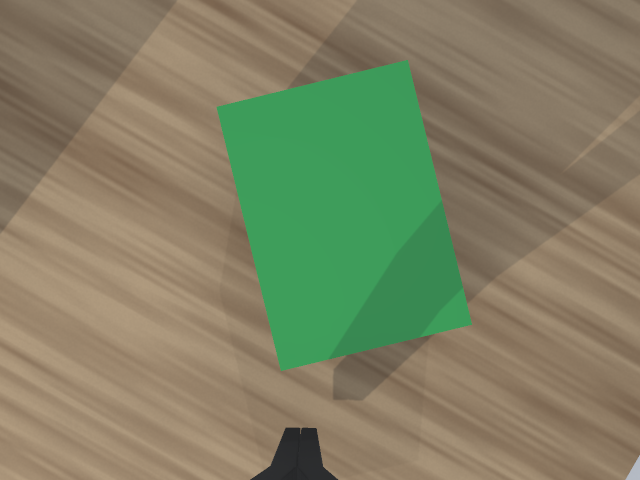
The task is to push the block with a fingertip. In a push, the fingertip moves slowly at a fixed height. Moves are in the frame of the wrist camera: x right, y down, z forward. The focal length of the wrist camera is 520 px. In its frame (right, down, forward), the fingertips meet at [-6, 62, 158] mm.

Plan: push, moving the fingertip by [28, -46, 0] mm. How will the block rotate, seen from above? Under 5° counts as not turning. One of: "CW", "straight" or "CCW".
CCW
